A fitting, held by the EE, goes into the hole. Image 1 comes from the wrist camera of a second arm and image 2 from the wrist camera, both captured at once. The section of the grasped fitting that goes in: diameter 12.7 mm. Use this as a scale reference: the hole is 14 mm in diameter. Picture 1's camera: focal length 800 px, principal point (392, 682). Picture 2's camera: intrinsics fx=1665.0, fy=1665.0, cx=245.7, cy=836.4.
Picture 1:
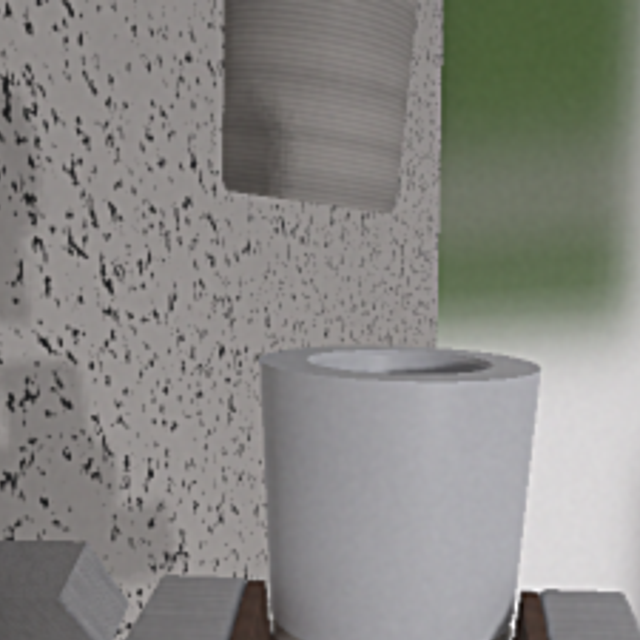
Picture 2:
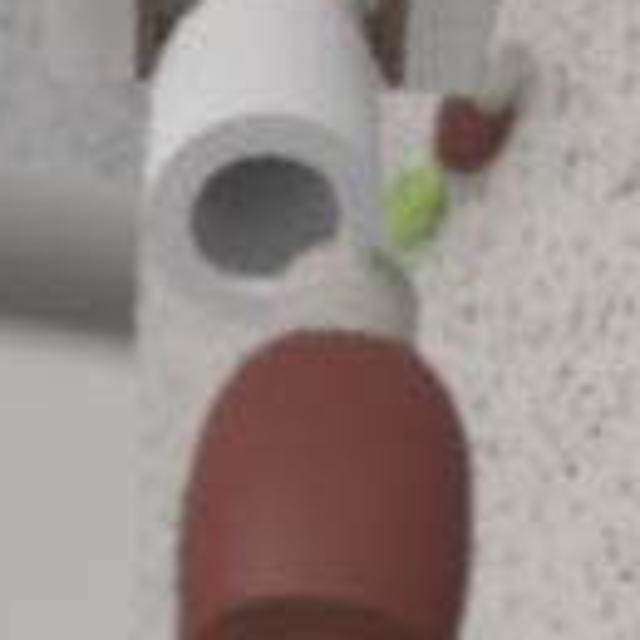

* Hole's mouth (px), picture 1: (400, 361)
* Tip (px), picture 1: (309, 202)
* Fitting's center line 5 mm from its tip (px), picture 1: (314, 121)
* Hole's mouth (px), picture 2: (267, 225)
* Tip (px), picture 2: (347, 302)
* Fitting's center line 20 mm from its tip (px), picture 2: (333, 449)
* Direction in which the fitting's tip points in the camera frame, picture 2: [0.09, -0.79, 0.60]
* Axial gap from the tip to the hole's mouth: 10.7 mm
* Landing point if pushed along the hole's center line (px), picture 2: (343, 229)
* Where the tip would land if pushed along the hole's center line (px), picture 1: (312, 357)
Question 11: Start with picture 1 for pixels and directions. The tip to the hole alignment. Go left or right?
Right
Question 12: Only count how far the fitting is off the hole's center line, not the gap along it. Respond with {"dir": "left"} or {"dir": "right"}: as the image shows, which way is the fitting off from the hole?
{"dir": "left"}
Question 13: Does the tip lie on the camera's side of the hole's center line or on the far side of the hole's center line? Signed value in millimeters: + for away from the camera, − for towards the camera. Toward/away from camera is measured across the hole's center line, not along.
+0.5
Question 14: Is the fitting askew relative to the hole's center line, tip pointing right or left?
Left
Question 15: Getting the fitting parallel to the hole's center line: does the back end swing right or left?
Left
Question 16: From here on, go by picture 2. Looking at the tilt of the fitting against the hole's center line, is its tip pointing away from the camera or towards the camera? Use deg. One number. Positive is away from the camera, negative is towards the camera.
+2
